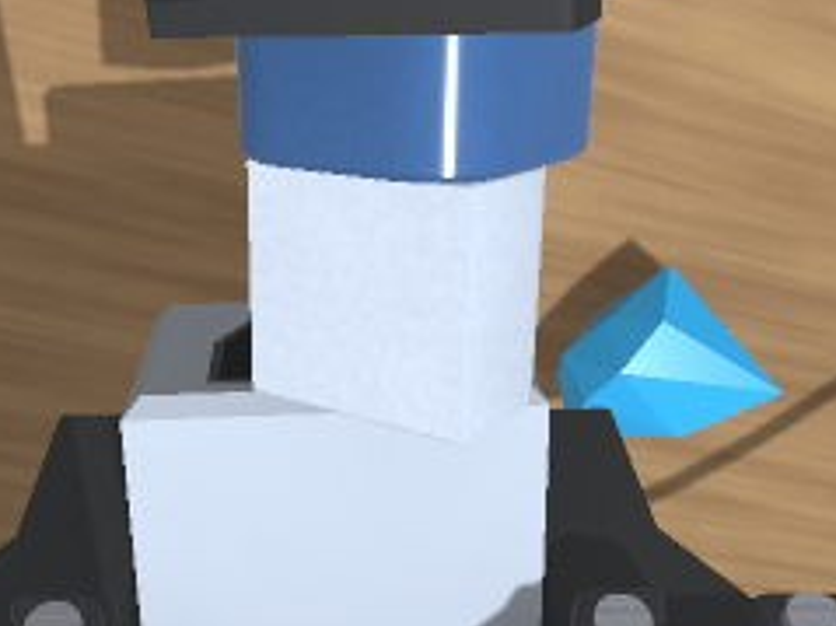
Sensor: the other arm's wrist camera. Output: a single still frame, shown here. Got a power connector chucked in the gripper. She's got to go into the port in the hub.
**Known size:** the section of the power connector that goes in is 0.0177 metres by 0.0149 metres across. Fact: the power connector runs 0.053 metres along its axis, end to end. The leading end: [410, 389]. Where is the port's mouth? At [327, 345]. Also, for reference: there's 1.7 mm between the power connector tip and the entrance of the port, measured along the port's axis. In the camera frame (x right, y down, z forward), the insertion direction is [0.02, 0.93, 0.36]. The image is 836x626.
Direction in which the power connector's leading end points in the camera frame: [0.00, 0.94, 0.34]
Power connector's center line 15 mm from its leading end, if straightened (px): [409, 186]
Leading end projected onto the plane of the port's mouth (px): [410, 411]
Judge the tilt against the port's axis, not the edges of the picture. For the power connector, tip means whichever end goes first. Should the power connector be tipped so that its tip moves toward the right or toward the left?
Its tip should move toward the right.
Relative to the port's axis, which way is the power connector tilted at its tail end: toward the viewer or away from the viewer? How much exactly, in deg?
Away, 1 degree
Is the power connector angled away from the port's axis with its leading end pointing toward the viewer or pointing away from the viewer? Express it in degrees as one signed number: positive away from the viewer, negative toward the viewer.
-1
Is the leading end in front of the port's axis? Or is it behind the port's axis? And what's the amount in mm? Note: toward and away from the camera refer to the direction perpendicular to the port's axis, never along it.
In front, 16 mm
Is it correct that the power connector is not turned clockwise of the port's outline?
No
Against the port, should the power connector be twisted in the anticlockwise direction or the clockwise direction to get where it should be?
anticlockwise
